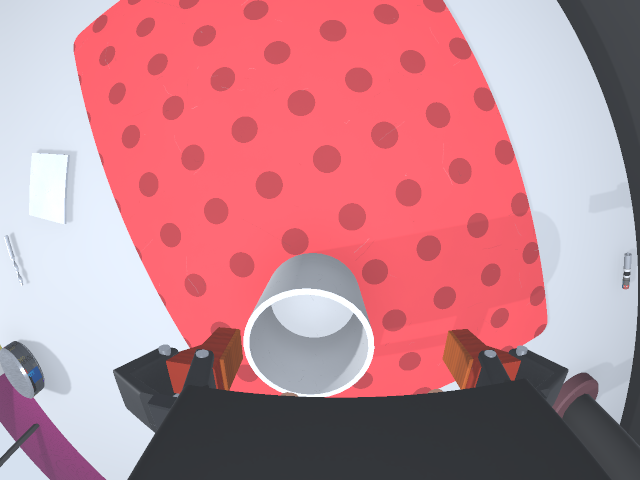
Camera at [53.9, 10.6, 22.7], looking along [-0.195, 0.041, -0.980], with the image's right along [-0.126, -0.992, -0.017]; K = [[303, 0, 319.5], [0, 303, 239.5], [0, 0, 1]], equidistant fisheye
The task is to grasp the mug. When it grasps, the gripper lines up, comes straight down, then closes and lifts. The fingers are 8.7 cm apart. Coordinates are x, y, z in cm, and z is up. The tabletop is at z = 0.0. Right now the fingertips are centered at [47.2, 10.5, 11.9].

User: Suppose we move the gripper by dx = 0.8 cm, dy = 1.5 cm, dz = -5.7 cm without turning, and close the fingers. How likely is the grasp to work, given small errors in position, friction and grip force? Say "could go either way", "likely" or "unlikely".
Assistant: unlikely
